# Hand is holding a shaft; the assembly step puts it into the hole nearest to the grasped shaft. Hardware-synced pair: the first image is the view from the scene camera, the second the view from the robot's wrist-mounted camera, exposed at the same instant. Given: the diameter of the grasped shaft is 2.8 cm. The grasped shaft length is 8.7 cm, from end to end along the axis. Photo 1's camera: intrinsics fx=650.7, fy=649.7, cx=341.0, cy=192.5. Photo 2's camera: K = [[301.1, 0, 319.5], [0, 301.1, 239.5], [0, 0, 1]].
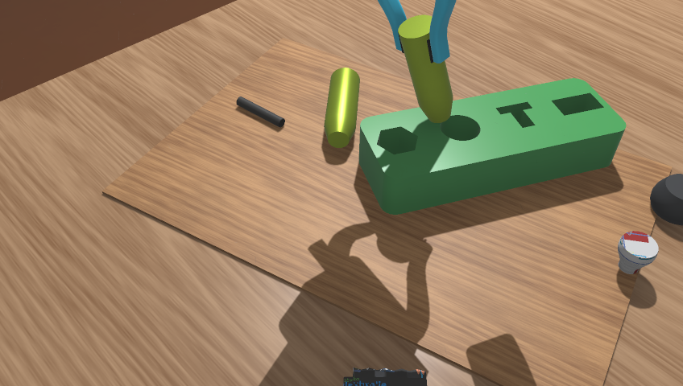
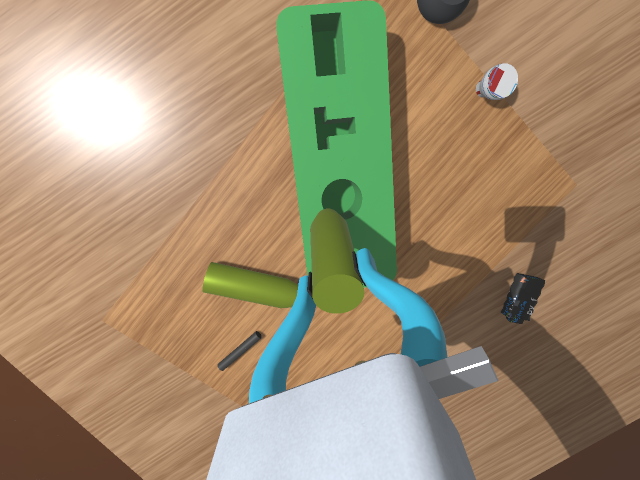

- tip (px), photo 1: x=439, y=115
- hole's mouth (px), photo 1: x=460, y=127
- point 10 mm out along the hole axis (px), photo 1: x=461, y=118
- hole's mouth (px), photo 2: x=342, y=199
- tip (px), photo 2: x=327, y=219
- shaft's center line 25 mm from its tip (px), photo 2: x=329, y=235
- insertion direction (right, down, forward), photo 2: [-0.09, -0.25, 0.96]
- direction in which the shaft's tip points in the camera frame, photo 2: [-0.05, -0.53, 0.85]
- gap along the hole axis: 5.3 mm
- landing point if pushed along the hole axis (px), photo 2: x=326, y=217
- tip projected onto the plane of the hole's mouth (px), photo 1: x=438, y=120
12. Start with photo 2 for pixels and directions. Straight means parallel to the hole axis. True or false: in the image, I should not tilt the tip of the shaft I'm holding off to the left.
False
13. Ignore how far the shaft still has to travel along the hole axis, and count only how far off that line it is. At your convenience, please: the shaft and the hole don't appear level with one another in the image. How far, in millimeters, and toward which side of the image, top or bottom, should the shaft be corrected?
Toward the top, 14.3 mm
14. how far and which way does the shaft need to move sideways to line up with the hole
12.0 mm right
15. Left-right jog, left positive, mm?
-12.0 mm
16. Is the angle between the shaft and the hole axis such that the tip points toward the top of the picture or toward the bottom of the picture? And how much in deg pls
17° up
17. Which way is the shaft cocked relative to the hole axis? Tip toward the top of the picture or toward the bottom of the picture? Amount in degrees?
17° up
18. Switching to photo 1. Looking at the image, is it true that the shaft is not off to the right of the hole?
Yes
